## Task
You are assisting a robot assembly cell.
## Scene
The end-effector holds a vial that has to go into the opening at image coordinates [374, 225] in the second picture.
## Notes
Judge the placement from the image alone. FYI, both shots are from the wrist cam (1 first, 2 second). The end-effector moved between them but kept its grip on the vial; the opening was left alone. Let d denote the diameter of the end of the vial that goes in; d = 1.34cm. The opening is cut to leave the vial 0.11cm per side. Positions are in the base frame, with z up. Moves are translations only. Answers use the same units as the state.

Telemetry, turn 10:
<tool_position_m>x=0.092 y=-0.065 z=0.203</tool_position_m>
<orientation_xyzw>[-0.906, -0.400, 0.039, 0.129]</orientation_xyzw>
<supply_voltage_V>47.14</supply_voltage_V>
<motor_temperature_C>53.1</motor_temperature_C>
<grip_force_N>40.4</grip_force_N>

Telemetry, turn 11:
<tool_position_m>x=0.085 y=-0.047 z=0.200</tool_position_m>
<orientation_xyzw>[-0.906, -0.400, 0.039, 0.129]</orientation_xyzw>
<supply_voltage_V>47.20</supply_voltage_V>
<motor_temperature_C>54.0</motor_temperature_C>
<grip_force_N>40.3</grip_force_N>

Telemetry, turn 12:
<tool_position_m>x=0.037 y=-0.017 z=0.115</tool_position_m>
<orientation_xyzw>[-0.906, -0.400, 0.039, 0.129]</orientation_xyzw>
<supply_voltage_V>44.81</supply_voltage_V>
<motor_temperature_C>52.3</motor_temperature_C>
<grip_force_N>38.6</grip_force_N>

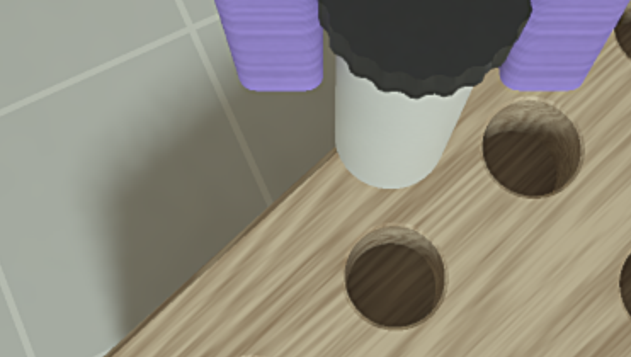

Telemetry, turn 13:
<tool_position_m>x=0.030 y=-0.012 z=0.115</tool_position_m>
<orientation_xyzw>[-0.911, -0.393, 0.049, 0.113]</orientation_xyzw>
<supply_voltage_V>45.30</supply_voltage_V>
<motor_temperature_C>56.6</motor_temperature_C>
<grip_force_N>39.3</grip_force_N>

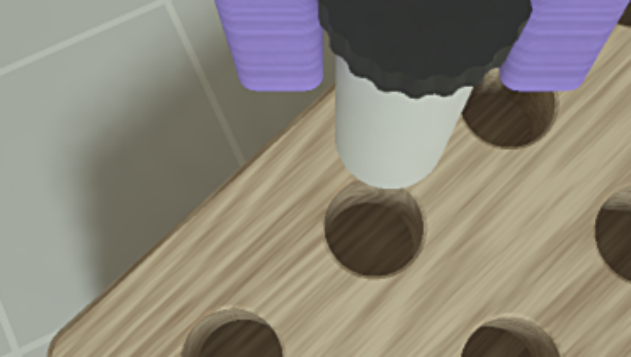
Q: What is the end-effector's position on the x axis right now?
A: 0.030 m

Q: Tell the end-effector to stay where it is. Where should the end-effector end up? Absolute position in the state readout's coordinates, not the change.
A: x=0.030 y=-0.012 z=0.115
